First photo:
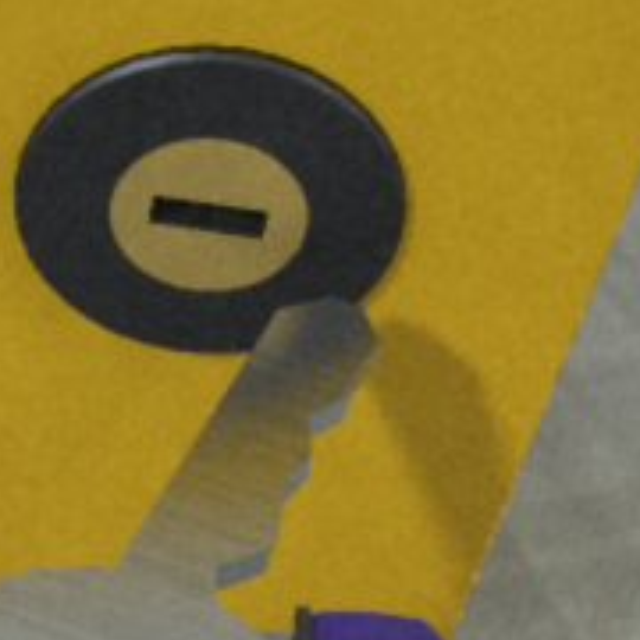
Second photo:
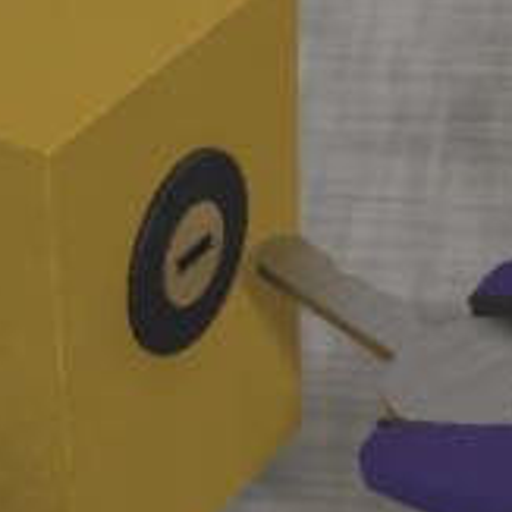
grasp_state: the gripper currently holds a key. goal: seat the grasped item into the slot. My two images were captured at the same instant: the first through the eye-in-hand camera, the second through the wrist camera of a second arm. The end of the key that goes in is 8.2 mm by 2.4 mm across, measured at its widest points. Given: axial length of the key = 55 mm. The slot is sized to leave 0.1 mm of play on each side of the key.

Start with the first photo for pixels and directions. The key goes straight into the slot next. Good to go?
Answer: Not yet. Swing the key's rear end 21° to the right and 4° away from the viewer, pivoting on its tip. Roll it 6° clockwise, as seen from its rear end. Move the key 10 mm to the left and 5 mm toward the viewer. Then guide it straight in.
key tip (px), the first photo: [345, 315]
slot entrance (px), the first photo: [208, 216]
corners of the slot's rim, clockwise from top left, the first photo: [153, 194], [269, 211], [263, 239], [147, 222]
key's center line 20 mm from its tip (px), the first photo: [238, 492]
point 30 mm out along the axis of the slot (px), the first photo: [191, 531]
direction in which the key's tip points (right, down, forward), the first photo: [0.41, -0.64, 0.65]
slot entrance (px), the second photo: [193, 254]
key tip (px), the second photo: [267, 246]
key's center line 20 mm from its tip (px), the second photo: [366, 310]
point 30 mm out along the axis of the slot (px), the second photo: [401, 316]
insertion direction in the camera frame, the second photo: [-0.78, -0.28, 0.56]
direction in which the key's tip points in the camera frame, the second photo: [-0.50, -0.44, 0.75]
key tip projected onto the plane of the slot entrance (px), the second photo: [237, 236]
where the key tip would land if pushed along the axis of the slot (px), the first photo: [344, 270]
